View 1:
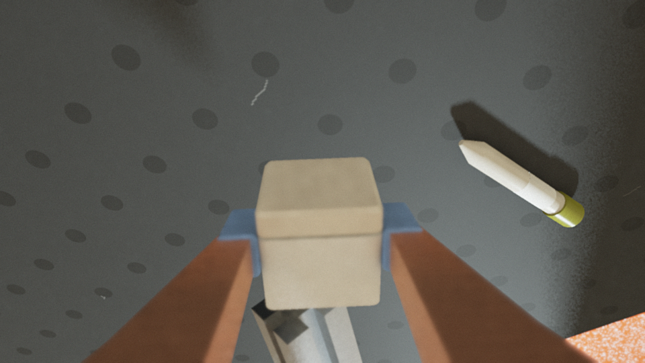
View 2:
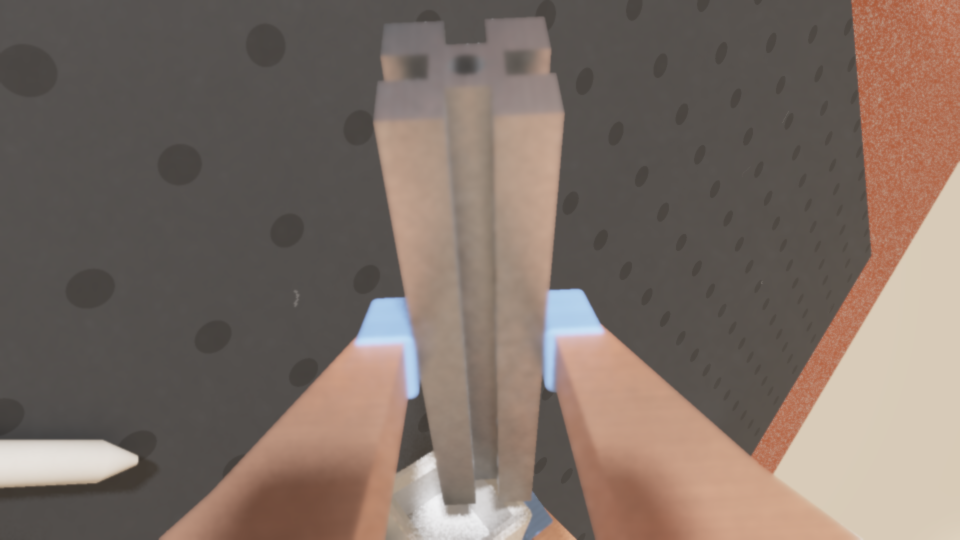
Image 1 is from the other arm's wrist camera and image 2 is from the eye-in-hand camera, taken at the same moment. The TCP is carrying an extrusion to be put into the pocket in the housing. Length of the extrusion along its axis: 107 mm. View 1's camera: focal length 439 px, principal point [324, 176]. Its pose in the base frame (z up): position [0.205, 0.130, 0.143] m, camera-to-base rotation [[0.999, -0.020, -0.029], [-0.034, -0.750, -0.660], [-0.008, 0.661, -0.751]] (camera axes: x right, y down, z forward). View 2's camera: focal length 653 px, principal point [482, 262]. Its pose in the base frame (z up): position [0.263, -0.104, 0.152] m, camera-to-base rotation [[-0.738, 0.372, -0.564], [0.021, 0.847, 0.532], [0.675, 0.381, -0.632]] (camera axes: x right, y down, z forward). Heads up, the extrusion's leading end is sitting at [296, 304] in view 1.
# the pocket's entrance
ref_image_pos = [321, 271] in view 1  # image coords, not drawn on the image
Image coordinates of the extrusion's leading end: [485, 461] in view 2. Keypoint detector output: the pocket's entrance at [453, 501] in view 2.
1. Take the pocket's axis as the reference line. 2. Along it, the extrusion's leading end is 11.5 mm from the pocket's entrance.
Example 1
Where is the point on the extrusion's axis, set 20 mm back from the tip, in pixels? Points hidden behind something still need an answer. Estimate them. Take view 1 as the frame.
[313, 350]
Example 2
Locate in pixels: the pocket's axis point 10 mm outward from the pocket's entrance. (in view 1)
[322, 298]
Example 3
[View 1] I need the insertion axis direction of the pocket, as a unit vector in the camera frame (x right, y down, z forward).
[-0.03, -0.89, -0.45]
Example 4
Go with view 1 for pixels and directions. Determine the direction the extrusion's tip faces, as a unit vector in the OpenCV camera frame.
[-0.23, -0.85, -0.47]
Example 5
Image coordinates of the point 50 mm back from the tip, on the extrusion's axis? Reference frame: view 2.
[479, 343]
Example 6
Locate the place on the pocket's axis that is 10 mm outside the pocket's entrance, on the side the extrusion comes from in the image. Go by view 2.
[459, 480]
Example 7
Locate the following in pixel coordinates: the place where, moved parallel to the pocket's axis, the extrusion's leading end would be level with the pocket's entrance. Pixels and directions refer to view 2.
[478, 485]
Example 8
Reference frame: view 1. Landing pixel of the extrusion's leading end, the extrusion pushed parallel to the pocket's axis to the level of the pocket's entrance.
[294, 273]
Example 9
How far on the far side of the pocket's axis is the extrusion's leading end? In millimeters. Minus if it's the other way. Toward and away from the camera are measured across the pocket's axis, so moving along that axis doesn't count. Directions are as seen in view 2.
+5.9
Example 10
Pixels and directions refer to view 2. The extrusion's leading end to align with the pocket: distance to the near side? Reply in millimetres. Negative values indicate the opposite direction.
+5.9
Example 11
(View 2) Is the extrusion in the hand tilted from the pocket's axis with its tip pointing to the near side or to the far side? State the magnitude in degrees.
Far side, 8°
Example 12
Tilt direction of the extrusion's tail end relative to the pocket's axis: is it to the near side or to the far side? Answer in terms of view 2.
Near side
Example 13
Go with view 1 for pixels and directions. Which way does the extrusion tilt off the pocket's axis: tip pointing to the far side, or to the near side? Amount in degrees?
Near side, 1°
